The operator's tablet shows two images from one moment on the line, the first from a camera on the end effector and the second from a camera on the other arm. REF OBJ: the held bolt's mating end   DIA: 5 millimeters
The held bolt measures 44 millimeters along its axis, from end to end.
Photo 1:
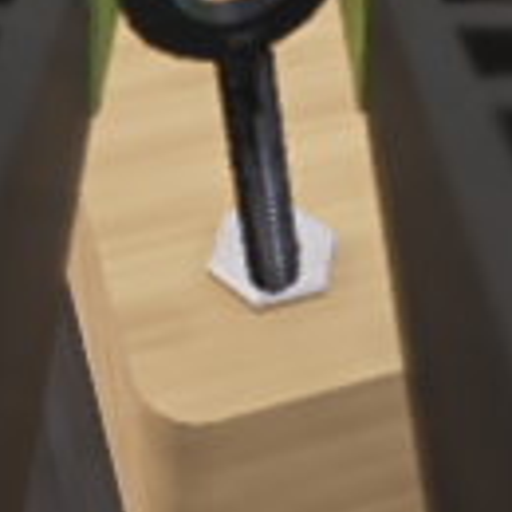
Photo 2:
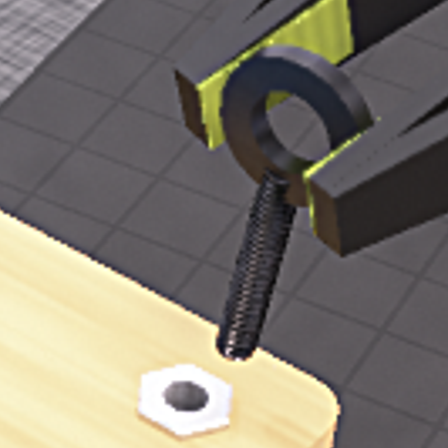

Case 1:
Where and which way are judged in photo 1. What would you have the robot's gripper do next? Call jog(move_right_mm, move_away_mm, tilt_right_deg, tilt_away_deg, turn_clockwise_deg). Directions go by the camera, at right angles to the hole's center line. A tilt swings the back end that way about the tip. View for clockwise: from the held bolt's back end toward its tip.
jog(-0.2, 6.8, 6, 1, 0)
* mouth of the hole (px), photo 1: x=272, y=247
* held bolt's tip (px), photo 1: x=274, y=272
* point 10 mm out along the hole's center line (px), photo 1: x=273, y=169
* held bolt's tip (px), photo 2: x=234, y=347
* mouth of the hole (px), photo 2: x=185, y=396
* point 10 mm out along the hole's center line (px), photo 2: x=194, y=333
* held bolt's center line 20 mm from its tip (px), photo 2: x=269, y=226
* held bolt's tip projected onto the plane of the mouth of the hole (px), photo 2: x=230, y=375
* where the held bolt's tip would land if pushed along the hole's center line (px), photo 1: x=273, y=309
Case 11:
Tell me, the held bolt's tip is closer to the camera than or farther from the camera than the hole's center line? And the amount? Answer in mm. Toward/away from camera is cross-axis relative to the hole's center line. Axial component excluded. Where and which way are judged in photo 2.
4.7 mm farther
